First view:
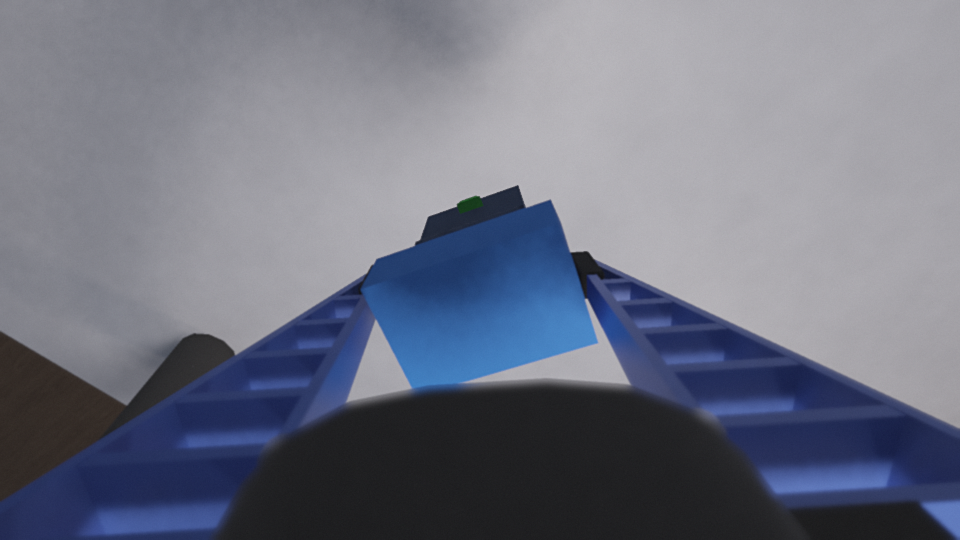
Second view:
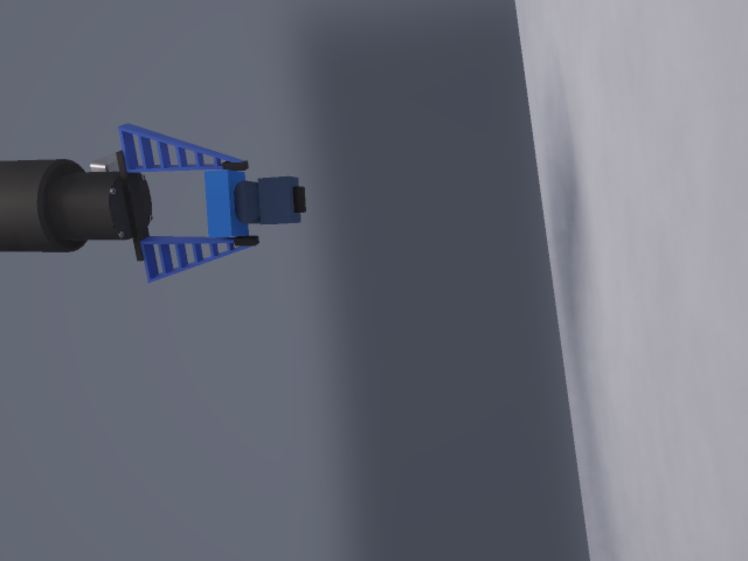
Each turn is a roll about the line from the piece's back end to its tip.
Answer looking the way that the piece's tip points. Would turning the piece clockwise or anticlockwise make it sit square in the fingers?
clockwise
